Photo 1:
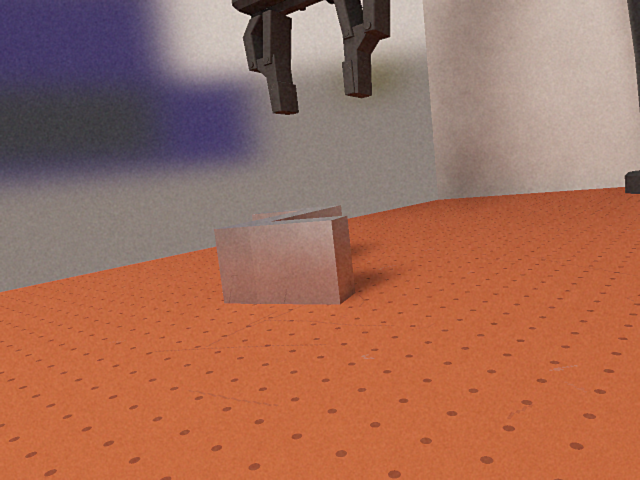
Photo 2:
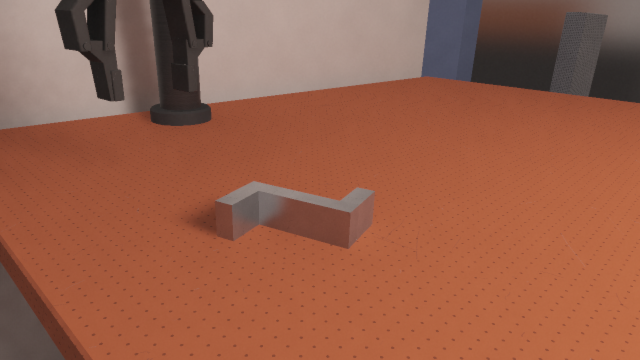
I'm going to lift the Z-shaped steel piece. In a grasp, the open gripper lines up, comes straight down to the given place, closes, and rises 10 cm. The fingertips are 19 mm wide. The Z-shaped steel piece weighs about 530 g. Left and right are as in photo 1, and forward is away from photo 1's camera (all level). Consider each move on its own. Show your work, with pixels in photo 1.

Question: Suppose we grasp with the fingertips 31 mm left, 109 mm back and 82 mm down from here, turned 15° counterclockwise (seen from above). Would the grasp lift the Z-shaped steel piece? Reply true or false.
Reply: Open fingertips: (226, 249) and (326, 242)
Their height above the table: 14 mm
Way in: clear.
The fingers overlap it by 14 mm from their tips.
Width at the pads: 15 mm
Once gripped, the pads press on it head-on.
Weight: about 530 g
Center of mass: (292, 245), 3 mm horizontally from the middle of where it's gripped
The pads can hold that.
Answer: true

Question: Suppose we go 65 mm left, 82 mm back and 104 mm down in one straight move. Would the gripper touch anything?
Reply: Path of the gripper's tip: (320, 104) to (223, 286)
Height above the table: 96 mm to -8 mm
After 95 mm, a finger hits the Z-shaped steel piece at (301, 208).
Answer: Yes

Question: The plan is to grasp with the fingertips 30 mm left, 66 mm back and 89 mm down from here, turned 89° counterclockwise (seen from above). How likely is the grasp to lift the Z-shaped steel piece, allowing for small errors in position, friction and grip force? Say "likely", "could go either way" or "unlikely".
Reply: Open fingertips: (252, 258) and (312, 241)
Their height above the table: 6 mm
Way in: clear.
The fingers overlap it by 22 mm from their tips.
Width at the pads: 18 mm
Once gripped, the pads press on it head-on.
Weight: about 530 g
Center of mass: (292, 245), 48 mm horizontally from the middle of where it's gripped
The pads can hold that.
Answer: likely

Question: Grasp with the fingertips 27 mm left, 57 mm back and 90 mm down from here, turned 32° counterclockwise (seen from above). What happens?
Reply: Open fingertips: (247, 252) and (335, 243)
Their height above the table: 5 mm
Way in: clear.
The fingers overlap it by 23 mm from their tips.
They meet a corner or a slope.
That's too steep for friction to hold.
Answer: It slips out as the fingers close.

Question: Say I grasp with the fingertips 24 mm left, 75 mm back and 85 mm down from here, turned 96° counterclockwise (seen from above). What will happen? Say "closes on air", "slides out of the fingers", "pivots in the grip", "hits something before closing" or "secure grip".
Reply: Open fingertips: (266, 252) and (316, 236)
Their height above the table: 10 mm
Way in: clear.
The fingers overlap it by 18 mm from their tips.
Width at the pads: 16 mm
Once gripped, the pads press on it head-on.
Weight: about 530 g
Center of mass: (292, 245), 43 mm horizontally from the middle of where it's gripped
The pads can hold that.
Answer: secure grip
